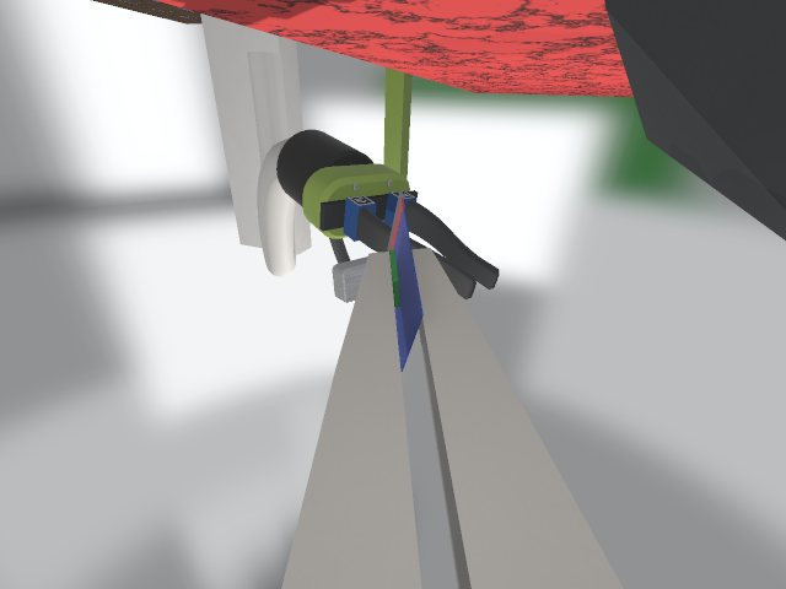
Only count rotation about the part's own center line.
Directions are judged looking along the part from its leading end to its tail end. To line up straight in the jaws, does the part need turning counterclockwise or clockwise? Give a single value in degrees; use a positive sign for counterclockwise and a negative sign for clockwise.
-13
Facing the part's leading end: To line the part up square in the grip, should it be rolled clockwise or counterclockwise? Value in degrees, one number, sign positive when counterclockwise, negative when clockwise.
-13
